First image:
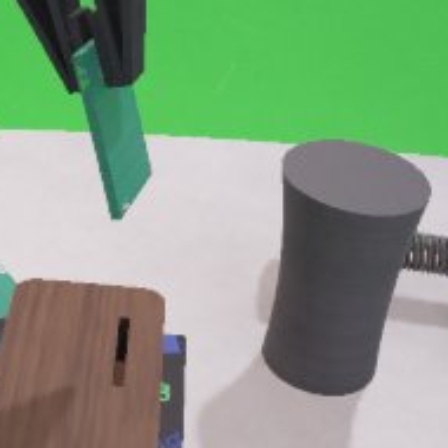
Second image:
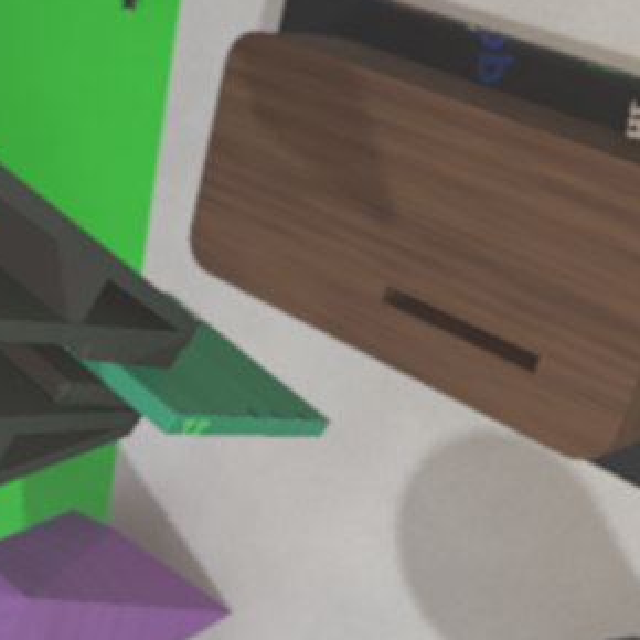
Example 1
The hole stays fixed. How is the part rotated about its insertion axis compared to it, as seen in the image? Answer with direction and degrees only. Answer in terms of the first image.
clockwise 12 degrees
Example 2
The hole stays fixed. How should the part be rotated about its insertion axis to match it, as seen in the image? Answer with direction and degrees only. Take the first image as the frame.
counterclockwise 12 degrees
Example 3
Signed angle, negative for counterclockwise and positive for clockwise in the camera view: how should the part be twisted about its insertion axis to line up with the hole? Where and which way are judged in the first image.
-12°
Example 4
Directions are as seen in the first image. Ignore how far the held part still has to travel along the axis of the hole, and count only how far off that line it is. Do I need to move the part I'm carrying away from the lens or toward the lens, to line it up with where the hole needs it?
I need to move it away from the lens.
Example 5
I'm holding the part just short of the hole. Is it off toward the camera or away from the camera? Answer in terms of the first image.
It's off toward the camera.
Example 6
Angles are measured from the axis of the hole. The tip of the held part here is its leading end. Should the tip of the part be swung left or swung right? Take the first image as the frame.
It should be swung left.
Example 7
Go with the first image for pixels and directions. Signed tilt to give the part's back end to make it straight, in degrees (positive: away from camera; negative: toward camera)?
-10°
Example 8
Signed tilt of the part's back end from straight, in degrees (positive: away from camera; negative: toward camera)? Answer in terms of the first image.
+10°
